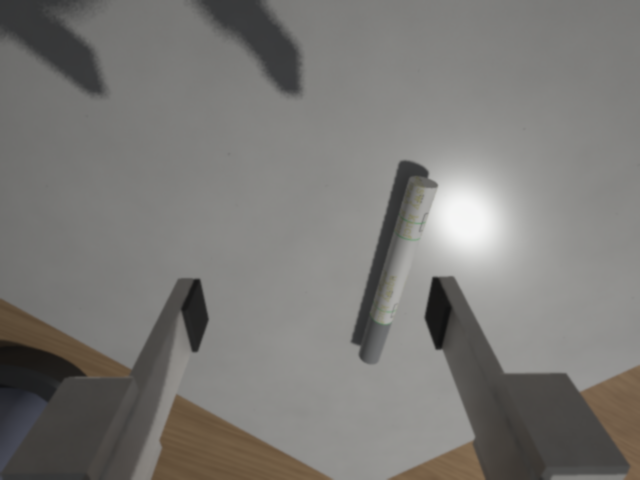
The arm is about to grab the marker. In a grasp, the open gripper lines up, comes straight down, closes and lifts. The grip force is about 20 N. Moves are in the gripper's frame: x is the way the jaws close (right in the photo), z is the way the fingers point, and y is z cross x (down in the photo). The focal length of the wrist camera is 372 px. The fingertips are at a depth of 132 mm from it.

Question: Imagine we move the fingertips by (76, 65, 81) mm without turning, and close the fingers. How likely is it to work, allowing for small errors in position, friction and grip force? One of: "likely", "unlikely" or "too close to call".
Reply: unlikely

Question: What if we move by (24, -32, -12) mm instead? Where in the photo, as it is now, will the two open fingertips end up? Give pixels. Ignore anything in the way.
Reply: (260, 240) and (538, 238)

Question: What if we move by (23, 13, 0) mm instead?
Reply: (271, 324) and (482, 323)

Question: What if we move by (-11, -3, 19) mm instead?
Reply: (188, 261) and (389, 260)

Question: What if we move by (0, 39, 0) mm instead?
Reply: (220, 372) and (413, 370)
